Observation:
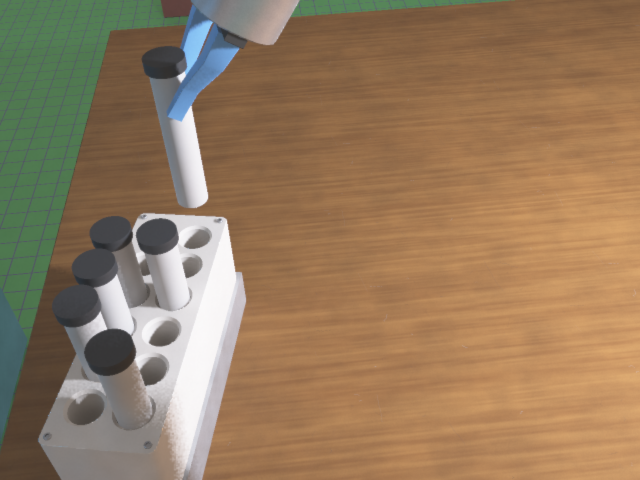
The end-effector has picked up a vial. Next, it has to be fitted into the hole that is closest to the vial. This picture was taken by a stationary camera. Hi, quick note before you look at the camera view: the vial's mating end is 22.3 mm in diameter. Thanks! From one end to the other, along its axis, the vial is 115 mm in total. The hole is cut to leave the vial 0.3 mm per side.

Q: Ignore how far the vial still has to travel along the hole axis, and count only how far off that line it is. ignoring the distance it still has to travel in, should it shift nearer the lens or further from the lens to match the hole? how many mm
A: further from the lens, 7.0 mm
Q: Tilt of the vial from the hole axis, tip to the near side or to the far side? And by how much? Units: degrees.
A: 0°
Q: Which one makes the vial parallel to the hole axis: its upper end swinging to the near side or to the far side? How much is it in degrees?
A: 0°
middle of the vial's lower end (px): (192, 199)
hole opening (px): (194, 237)
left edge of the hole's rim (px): (180, 240)
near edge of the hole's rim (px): (196, 246)
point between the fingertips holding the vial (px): (172, 104)
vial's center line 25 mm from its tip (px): (187, 172)
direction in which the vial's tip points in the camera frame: [0.03, 0.72, 0.69]
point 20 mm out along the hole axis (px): (190, 217)
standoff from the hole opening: 43.2 mm
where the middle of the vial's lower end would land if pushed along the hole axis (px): (201, 241)
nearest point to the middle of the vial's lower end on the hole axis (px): (185, 194)
